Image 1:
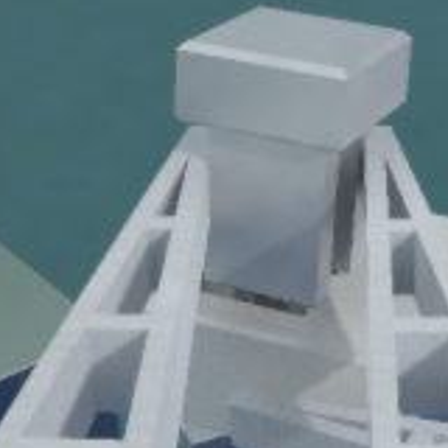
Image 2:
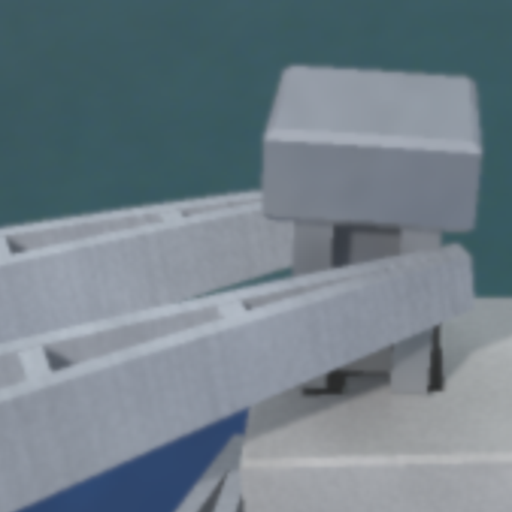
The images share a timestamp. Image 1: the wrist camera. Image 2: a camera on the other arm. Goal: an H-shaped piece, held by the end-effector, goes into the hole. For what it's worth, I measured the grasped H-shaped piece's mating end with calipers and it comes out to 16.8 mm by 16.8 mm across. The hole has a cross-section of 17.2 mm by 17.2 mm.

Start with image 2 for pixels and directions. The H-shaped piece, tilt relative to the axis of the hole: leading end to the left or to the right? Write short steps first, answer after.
Leading end at (360, 358)
30 mm back along its center line: (374, 137)
If it were straight, that would be at (350, 136)
The difference has a component of 23.8 px to the right
At about 8.65 px/mm, that's 23.8 / 8.65 = 2.8 mm
Its rear end leans asin(2.8 / 30) = 5° that way, so its leading end points to the left
=> left
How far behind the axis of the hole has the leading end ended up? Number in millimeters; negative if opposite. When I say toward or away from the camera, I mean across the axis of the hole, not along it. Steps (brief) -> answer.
Image 2: leading end at (360, 358), hole at (374, 357)
Image 1: leading end at (284, 272), hole at (270, 272)
Let g be the gap along the axis, d the offset away from image 2's camera, and s the offset to the right in image 2
s ≈ -1.8 mm
In image 2 it looks 0.0 mm out along the axis: 0.87 g + 0.5 d = 0.0
In image 1 it looks 2.0 mm across the axis (right is positive): -0.93 d + 0.37 s = 2.0
Solving: g = 1.6 mm, d = -2.9 mm
=> -2.9
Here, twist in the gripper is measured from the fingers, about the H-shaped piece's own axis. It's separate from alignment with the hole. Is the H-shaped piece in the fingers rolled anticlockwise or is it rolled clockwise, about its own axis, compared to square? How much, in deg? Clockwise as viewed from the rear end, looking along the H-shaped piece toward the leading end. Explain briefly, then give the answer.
Across its leading end, its midline runs from (297, 354) to (423, 362)
Square in the fingers, that would run from (300, 366) to (418, 350)
So it's rolled about 22° clockwise
=> clockwise, 22 degrees
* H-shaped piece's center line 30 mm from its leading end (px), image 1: (296, 68)
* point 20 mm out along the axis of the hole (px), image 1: (271, 145)
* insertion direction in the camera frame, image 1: [-0.04, 0.89, 0.45]
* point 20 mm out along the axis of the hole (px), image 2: (369, 215)
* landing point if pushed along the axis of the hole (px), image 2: (360, 369)
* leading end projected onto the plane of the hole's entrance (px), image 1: (284, 282)
